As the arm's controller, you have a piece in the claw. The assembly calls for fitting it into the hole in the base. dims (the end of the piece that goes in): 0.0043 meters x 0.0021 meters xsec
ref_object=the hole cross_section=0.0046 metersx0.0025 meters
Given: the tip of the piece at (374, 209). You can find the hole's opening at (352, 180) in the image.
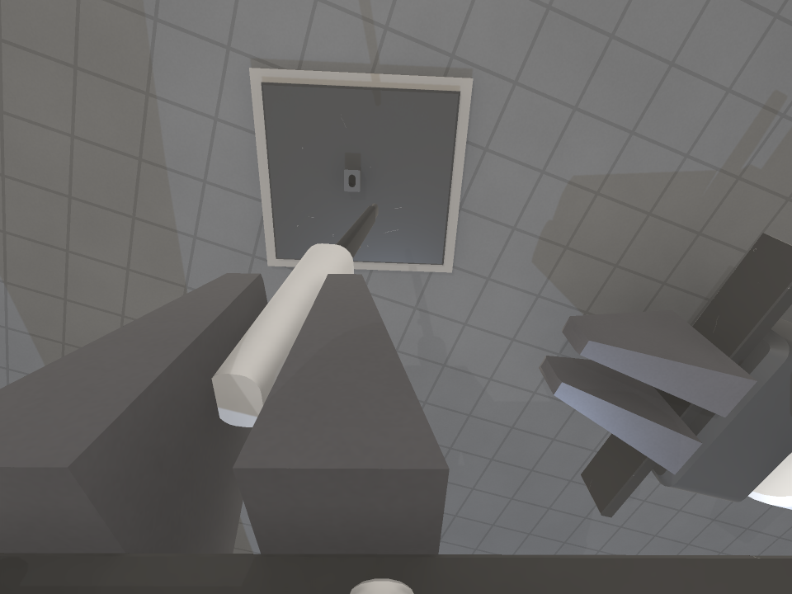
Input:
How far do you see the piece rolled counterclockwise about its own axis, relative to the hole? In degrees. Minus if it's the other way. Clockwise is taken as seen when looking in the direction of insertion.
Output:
1.9
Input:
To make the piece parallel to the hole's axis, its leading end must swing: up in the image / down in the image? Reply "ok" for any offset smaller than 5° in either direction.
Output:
ok
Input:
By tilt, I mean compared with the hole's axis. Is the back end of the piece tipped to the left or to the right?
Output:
left
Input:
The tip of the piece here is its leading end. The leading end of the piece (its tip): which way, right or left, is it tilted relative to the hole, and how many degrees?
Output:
Right, 9.4°
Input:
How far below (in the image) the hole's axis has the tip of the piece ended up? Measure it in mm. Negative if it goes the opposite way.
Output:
2.1
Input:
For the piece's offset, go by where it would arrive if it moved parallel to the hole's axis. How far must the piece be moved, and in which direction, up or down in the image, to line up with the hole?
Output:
2.1 mm up
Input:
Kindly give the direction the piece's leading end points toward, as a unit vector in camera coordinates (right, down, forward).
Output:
[0.16, -0.44, 0.88]
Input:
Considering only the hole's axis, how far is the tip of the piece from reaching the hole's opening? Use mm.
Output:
Unclear when looking along the axis: about 25 to 44 mm. A side view would settle it.
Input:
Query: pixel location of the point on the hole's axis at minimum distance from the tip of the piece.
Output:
(344, 203)
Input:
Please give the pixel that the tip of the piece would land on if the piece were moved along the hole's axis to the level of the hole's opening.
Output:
(377, 186)
